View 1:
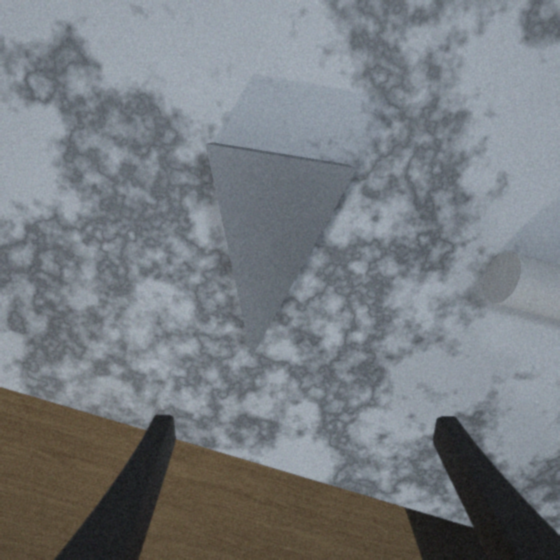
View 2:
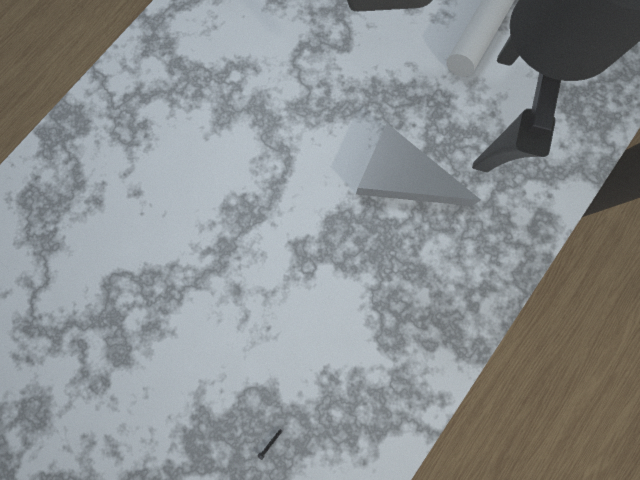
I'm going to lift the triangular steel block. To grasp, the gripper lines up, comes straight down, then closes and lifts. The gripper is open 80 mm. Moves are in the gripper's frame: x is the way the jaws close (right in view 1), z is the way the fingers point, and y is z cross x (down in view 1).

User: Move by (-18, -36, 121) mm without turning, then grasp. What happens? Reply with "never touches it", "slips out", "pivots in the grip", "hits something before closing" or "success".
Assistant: success

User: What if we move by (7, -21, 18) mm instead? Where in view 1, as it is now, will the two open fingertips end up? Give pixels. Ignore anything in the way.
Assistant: (203, 339) and (445, 341)

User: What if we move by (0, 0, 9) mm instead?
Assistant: (181, 409) and (424, 410)
